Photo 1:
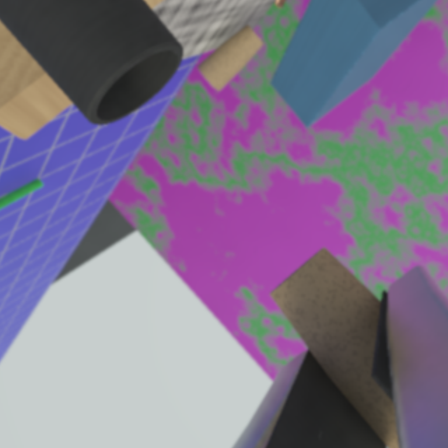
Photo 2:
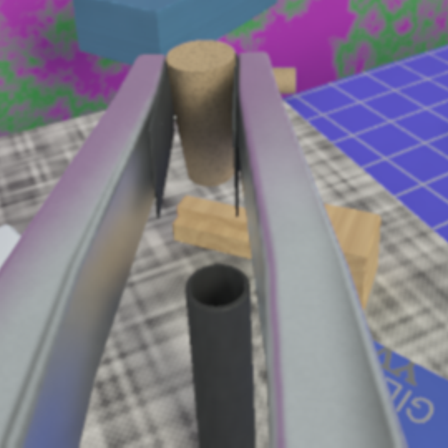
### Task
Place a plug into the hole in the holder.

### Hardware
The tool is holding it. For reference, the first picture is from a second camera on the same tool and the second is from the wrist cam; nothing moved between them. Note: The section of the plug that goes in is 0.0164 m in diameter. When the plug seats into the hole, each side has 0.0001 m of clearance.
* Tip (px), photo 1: (296, 270)
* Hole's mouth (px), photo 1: (138, 86)
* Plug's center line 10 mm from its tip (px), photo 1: (333, 312)
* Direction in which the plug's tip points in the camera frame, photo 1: [-0.65, -0.75, -0.13]
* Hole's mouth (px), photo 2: (217, 285)
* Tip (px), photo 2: (210, 172)
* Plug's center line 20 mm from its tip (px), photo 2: (205, 110)
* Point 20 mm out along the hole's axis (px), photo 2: (214, 232)
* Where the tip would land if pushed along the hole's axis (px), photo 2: (217, 283)
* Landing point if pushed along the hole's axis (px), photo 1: (140, 87)
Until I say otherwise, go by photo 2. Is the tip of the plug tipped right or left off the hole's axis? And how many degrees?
1.2 degrees right
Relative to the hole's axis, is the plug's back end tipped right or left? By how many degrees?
1.2 degrees left
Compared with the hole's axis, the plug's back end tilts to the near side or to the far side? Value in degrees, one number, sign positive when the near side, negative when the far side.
1.8
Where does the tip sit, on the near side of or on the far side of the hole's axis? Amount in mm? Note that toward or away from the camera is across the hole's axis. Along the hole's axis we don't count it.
1 mm to the far side
